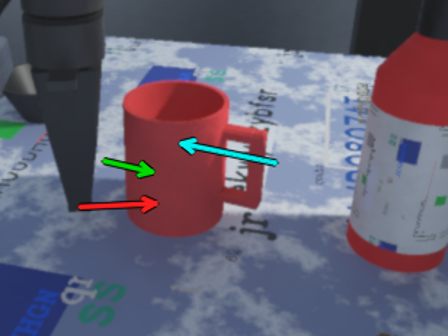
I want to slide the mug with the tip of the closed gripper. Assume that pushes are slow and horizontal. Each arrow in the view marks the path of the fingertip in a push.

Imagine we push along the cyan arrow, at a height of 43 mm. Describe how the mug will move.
It slides, and turns counterclockwise by about 40° (seen from above).
